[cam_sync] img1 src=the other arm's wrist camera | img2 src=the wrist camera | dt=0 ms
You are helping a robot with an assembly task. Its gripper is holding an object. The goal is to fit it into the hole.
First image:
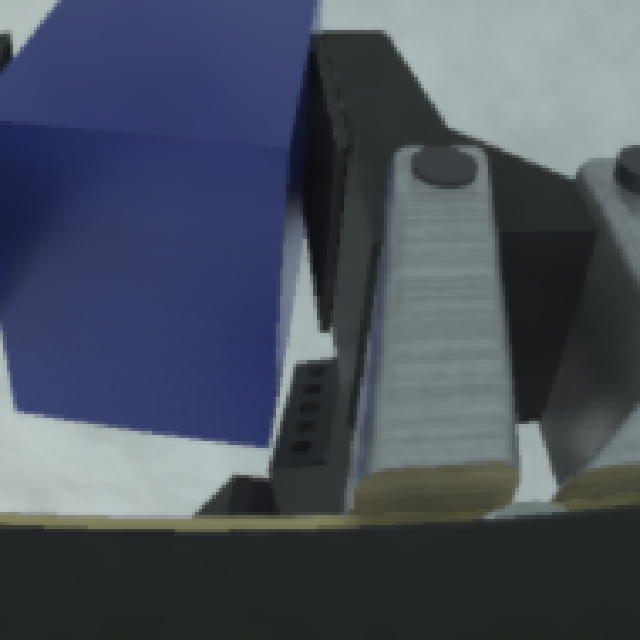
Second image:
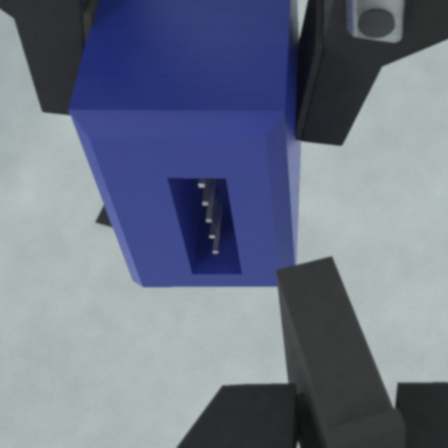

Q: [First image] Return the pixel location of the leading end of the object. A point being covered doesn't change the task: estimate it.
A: (309, 407)
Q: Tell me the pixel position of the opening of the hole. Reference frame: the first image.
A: (196, 299)
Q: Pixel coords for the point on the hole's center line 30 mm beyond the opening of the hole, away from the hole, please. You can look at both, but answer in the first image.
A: (197, 467)
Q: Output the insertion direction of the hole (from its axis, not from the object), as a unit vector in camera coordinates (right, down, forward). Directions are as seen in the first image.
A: [0.00, -0.86, -0.51]
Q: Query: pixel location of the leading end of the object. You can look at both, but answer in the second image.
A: (308, 328)
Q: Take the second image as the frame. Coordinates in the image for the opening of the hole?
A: (207, 230)
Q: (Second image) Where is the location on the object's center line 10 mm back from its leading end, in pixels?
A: (331, 394)
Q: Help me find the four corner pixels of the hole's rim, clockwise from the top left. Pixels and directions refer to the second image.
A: (167, 177), (226, 178), (242, 274), (192, 274)
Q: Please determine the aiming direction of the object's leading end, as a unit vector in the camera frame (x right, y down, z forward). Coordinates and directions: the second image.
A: [-0.32, -0.57, 0.75]
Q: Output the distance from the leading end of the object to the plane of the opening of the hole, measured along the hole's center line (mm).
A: 14.6
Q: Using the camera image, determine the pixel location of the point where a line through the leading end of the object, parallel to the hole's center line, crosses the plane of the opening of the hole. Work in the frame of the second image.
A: (311, 226)
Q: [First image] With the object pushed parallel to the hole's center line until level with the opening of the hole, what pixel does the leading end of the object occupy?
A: (318, 318)
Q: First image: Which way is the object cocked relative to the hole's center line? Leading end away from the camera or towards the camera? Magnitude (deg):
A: 16° away
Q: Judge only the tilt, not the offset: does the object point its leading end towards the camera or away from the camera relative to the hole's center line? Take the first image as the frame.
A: Away
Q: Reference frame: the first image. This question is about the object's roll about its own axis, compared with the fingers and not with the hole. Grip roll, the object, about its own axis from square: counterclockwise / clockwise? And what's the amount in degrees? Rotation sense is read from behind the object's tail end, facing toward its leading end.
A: 2° counterclockwise
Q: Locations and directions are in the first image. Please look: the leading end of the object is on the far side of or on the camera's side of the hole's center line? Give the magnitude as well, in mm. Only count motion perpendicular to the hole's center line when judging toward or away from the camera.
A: 2.4 mm to the camera's side
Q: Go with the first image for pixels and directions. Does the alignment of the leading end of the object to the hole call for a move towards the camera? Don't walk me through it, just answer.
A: No
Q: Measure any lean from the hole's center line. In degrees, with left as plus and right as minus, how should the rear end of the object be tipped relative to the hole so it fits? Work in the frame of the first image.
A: +15°
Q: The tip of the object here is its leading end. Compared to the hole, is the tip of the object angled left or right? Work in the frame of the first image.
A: Left.
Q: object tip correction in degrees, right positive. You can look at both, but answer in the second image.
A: 15
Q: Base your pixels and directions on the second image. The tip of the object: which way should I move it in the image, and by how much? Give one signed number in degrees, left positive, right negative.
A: -15°
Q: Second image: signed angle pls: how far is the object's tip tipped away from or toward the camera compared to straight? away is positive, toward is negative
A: +16°
